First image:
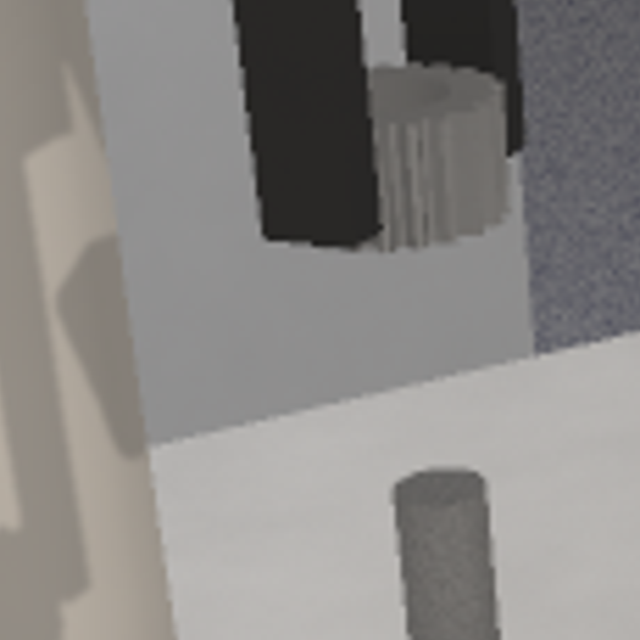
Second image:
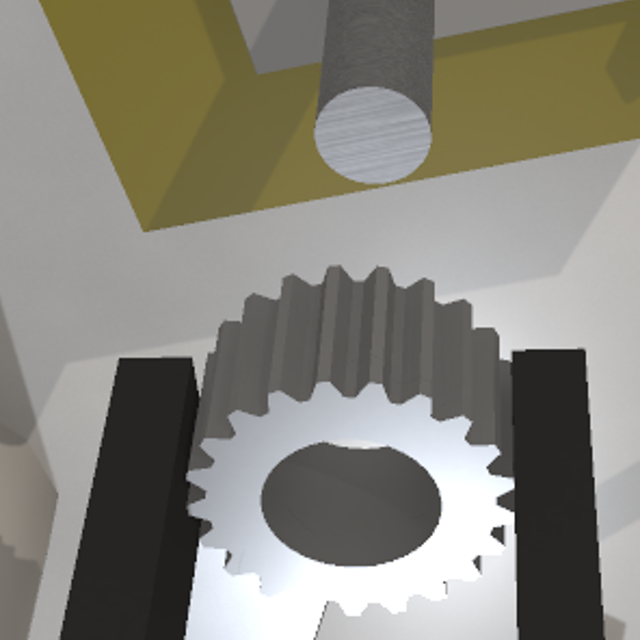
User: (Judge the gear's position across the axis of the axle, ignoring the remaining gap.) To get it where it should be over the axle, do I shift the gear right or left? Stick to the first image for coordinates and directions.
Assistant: right
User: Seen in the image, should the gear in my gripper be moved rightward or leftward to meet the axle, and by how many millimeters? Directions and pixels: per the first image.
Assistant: Rightward, 2 mm
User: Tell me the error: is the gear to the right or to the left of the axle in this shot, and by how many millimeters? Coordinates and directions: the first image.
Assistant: To the left, 2 millimeters
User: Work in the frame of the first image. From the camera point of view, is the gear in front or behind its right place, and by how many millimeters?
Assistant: Behind, 1 mm
